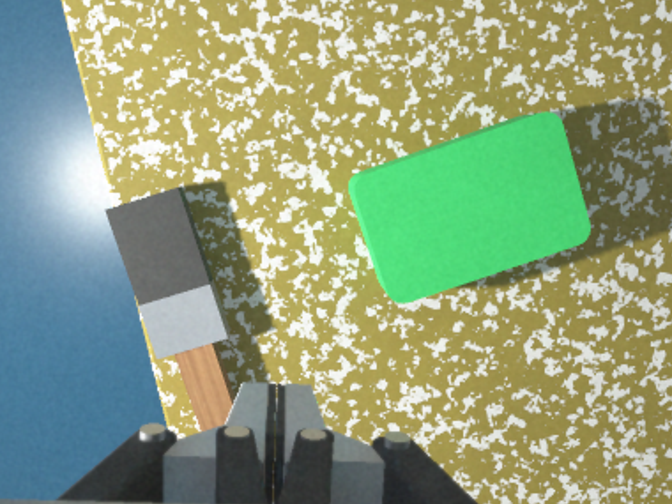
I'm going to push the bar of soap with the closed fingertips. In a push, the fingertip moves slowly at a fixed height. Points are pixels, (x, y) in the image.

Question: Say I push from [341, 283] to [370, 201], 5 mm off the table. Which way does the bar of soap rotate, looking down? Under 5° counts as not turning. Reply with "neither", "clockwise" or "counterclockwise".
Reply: clockwise
